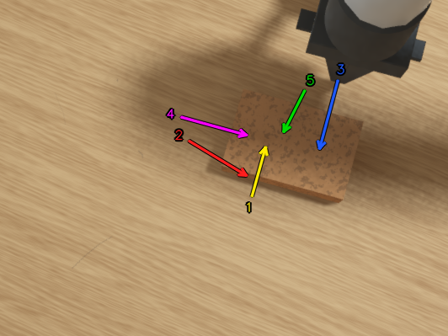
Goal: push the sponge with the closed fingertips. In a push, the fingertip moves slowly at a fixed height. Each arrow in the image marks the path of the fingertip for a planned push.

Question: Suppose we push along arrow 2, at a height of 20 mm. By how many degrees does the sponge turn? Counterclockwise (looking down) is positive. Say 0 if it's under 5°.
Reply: 18
